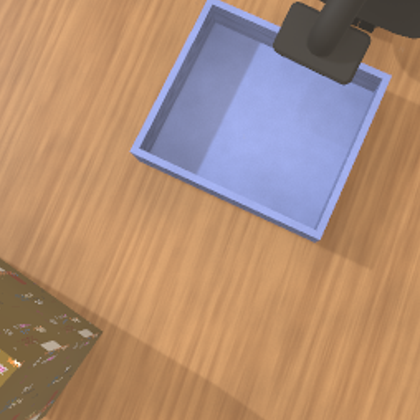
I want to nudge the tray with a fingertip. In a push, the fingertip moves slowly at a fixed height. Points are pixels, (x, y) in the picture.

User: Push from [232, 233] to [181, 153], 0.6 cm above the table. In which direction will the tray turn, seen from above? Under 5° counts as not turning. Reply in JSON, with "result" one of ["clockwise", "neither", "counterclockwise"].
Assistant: {"result": "clockwise"}
